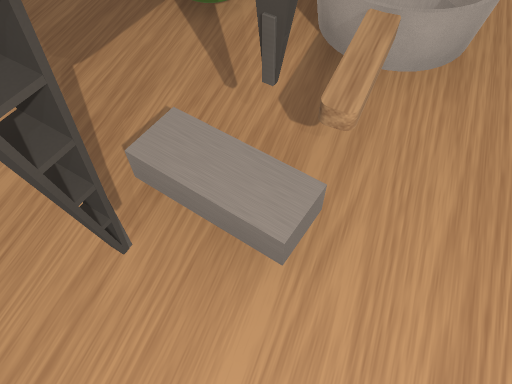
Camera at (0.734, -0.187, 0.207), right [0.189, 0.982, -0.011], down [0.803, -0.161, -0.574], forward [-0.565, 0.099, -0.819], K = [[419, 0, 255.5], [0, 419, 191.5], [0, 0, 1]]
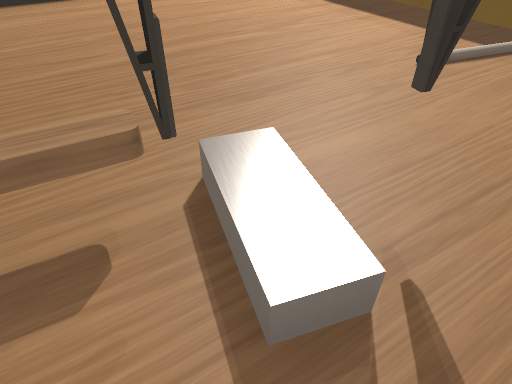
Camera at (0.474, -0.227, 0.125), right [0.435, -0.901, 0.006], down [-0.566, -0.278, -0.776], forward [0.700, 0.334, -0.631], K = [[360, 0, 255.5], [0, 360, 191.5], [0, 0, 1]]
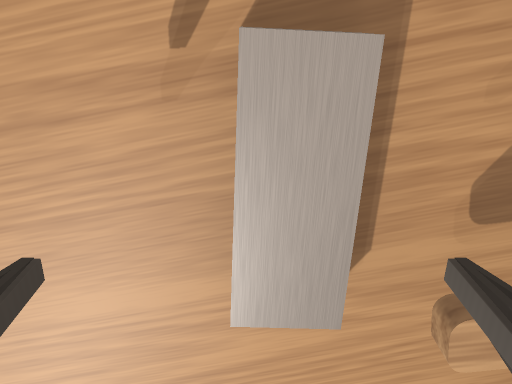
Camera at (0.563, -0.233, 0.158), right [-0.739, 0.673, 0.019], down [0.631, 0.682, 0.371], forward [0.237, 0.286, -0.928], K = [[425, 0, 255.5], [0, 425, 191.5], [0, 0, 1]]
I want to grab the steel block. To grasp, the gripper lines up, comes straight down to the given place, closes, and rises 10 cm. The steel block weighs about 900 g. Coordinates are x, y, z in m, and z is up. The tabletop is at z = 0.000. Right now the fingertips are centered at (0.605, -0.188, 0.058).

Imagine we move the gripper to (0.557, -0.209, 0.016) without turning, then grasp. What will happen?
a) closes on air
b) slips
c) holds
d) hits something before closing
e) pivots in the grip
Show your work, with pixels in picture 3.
Open fingertips: (140, 66) and (476, 69)
Their height above the table: 0.016 m
Way in: clear.
The fingers overlap it by 0.009 m from their tips.
Width at the pads: 0.043 m
Once gripped, the pads press on it head-on.
Weight: about 900 g
Center of mass: (293, 187), 0.043 m horizontally from the middle of where it's gripped
That's more twist than the pads can resist.
Answer: e
